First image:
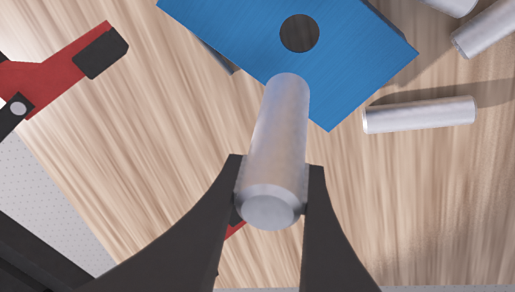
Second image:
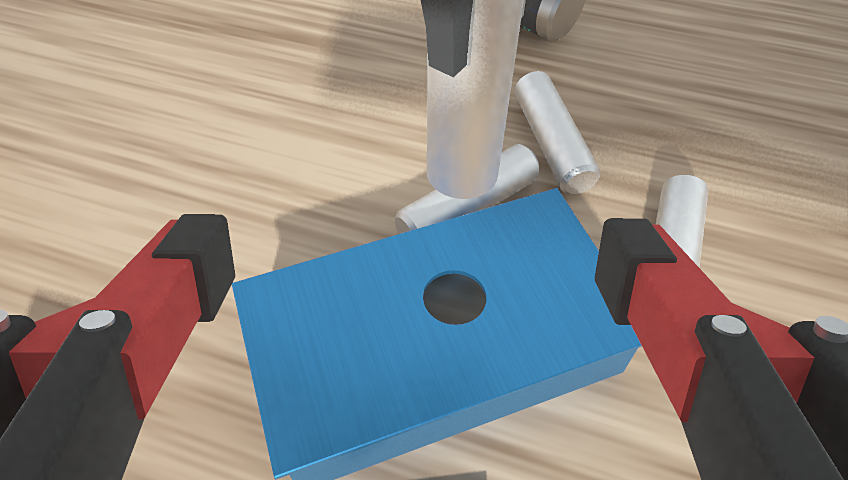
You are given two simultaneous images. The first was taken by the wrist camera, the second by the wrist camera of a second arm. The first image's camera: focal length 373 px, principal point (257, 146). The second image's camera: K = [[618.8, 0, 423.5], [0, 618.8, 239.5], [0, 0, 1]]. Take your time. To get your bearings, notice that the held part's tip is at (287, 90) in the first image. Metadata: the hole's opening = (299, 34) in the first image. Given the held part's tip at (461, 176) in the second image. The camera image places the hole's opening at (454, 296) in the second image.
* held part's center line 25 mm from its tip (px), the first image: (281, 125)
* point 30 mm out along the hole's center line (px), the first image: (295, 57)
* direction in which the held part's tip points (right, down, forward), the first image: [0.14, -0.61, 0.78]
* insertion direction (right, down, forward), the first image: [0.14, -0.61, 0.78]
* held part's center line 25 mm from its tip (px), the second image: (467, 102)
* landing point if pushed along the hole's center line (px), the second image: (452, 299)
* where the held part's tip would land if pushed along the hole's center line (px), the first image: (296, 34)
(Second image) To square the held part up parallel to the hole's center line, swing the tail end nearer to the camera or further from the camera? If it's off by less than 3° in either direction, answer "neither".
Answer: neither
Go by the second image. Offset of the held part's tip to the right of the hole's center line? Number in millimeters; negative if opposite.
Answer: -1
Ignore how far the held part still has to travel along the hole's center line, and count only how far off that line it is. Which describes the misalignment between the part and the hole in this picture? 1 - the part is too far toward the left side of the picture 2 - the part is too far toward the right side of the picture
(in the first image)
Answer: 1
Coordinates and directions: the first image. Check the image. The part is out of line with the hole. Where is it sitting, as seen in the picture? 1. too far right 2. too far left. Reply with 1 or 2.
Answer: 2
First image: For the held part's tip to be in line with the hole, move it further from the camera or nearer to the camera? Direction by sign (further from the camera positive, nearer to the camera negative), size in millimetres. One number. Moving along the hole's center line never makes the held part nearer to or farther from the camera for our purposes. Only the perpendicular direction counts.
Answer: 0
